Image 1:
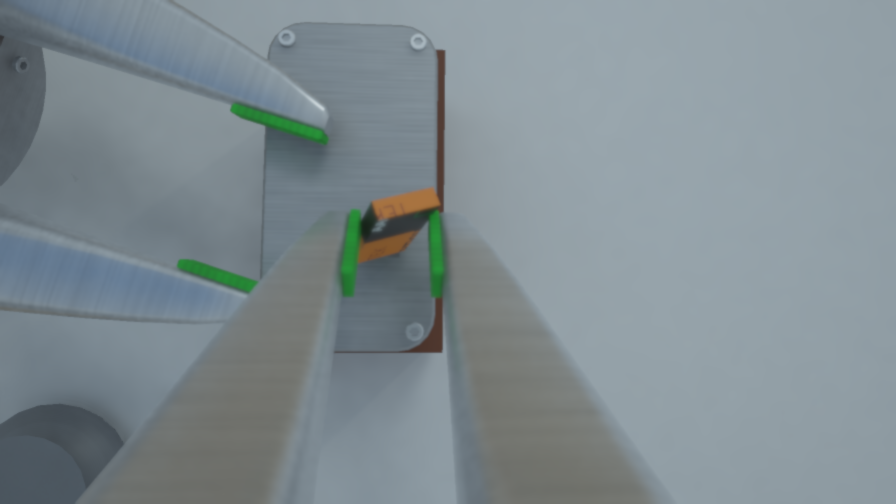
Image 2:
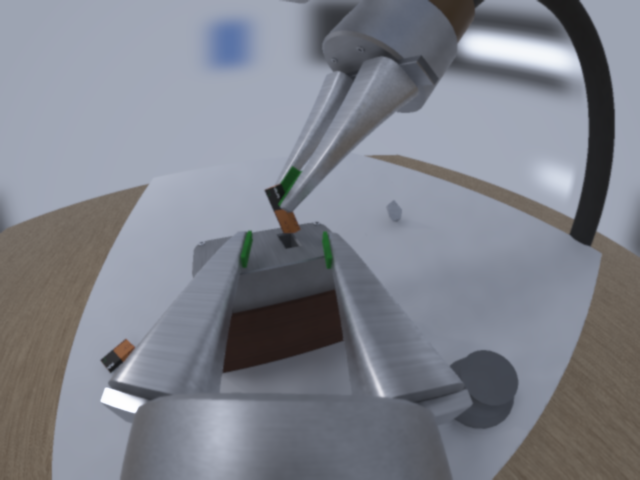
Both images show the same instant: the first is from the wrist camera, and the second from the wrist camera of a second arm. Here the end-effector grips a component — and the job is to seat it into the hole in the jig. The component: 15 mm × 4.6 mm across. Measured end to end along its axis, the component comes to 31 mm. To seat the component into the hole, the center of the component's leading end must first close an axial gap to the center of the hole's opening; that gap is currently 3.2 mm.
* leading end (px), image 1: (375, 249)
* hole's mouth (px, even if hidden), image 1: (360, 237)
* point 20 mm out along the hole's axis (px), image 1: (352, 230)
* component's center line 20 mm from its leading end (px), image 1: (394, 221)
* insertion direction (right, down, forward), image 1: [-0.05, 0.08, 1.00]
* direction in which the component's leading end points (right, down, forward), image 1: [-0.33, 0.35, 0.88]
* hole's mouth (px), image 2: (288, 239)
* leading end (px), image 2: (291, 231)
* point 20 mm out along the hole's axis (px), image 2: (287, 209)
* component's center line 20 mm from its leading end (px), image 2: (279, 202)
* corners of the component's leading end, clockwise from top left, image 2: (283, 233), (288, 230), (300, 229), (295, 232)
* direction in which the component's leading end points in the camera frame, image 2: [0.37, 0.88, 0.29]
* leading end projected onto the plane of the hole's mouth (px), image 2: (291, 235)
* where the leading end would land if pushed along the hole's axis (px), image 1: (376, 250)

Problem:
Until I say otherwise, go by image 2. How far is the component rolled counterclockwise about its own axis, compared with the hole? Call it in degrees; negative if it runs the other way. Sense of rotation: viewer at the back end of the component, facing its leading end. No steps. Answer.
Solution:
19.5

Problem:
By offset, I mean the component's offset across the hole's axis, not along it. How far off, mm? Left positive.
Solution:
-2 mm

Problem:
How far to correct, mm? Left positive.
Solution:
2 mm

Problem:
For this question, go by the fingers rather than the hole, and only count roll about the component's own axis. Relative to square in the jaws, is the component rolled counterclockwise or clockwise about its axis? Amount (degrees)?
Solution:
21.4° counterclockwise

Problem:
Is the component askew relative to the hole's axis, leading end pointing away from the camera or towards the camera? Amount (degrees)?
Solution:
11.9° towards

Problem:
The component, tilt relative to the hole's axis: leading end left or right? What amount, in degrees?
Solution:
20.4° right

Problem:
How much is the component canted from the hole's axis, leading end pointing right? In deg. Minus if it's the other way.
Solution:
20.4

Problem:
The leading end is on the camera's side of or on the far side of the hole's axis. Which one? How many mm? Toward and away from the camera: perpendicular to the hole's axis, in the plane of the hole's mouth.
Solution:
5 mm to the far side
